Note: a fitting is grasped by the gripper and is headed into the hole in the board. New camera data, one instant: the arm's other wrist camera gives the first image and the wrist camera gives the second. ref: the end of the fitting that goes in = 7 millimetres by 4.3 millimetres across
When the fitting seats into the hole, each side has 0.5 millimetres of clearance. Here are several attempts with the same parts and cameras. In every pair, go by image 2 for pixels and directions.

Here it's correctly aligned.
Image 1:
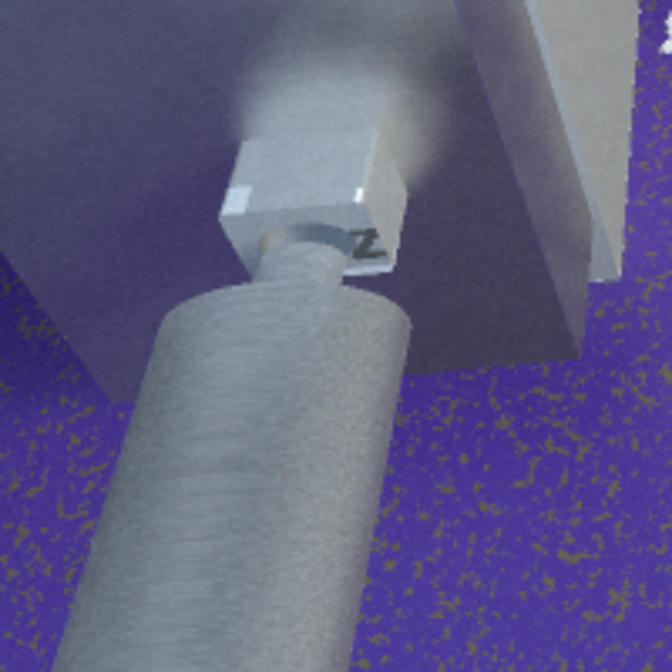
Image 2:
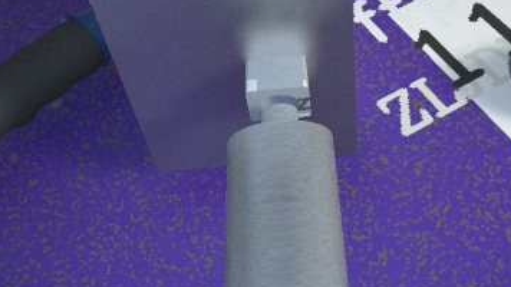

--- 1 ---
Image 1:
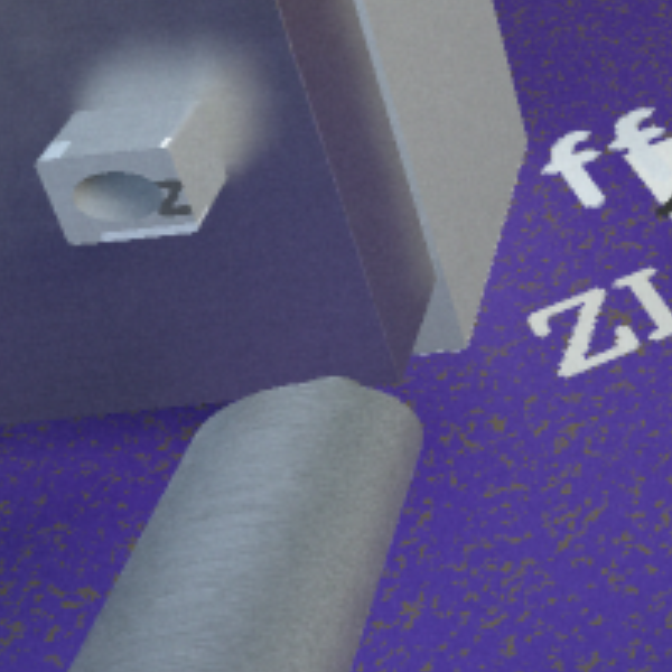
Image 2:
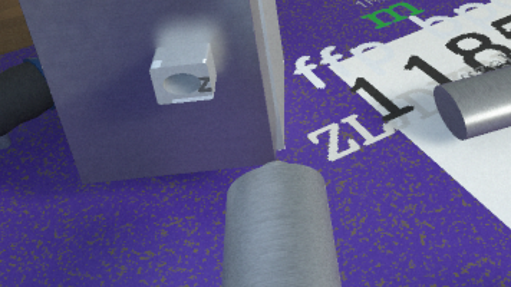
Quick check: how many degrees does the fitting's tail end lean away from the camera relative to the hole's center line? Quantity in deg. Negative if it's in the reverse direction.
-7
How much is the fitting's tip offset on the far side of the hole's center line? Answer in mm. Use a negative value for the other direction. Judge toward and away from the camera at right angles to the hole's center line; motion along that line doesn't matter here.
+11.1
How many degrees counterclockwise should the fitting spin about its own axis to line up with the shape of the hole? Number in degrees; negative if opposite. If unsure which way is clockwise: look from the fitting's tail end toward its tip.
-3

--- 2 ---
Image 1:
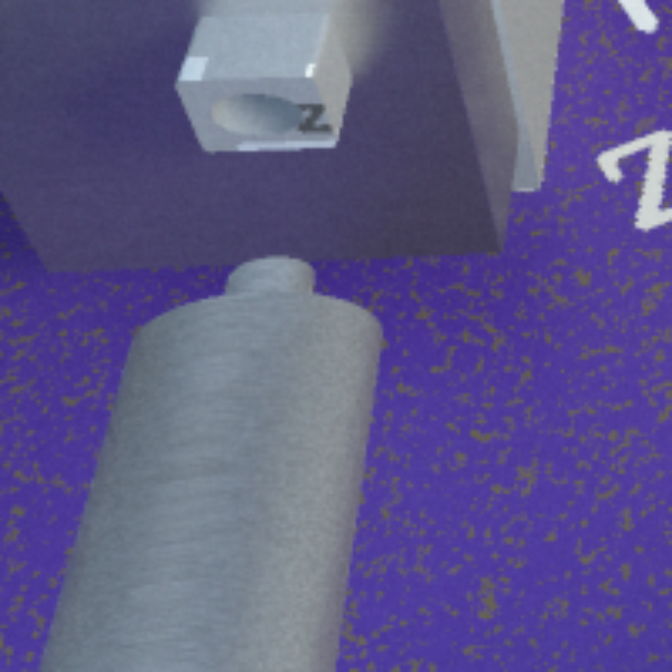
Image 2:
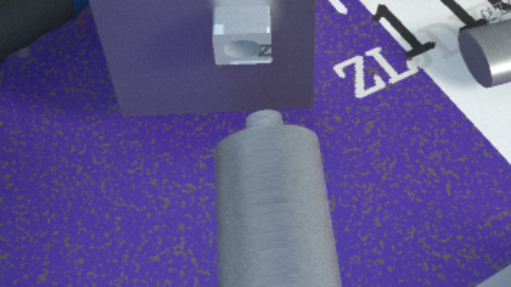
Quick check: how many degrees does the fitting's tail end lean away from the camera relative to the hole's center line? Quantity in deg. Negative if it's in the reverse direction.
-3
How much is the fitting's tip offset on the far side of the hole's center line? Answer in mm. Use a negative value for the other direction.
+2.0
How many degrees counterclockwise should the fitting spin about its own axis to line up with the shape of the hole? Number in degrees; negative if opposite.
-5

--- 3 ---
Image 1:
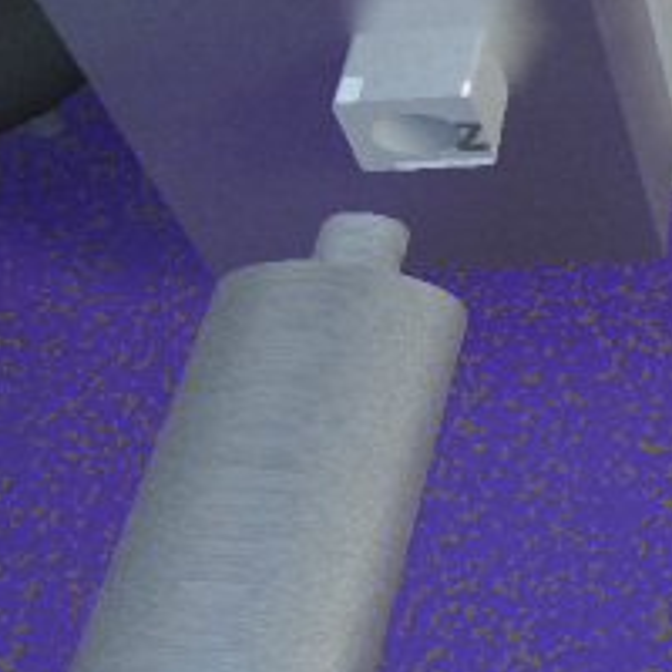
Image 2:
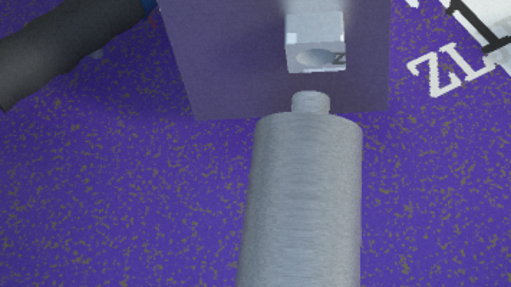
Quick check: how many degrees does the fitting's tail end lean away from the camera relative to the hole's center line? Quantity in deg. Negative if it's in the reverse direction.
+3
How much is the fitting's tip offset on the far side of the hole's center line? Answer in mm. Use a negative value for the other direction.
-2.3
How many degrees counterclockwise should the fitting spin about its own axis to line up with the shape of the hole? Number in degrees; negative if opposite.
+5

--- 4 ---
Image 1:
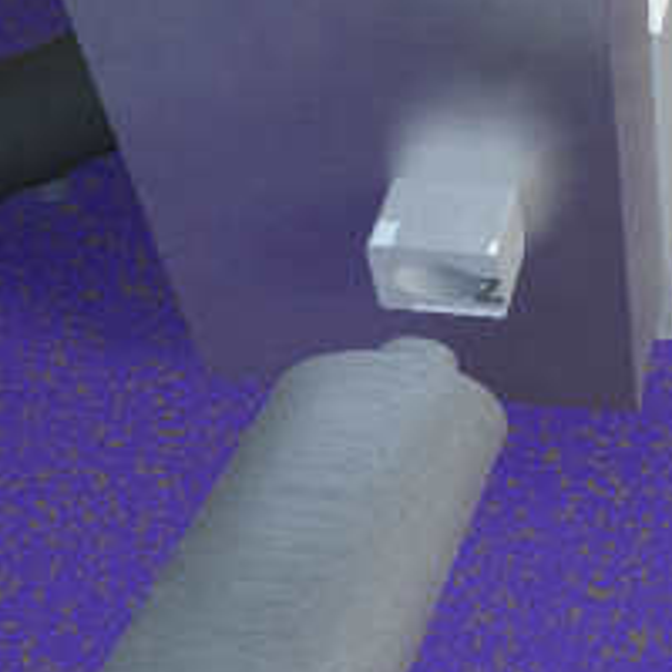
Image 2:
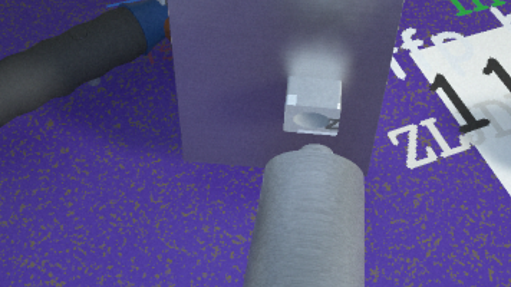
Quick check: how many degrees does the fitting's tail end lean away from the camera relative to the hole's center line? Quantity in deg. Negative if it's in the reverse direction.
-15
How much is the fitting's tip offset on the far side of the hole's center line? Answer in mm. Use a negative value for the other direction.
-2.5
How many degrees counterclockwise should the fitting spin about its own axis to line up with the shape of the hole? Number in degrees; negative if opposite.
0
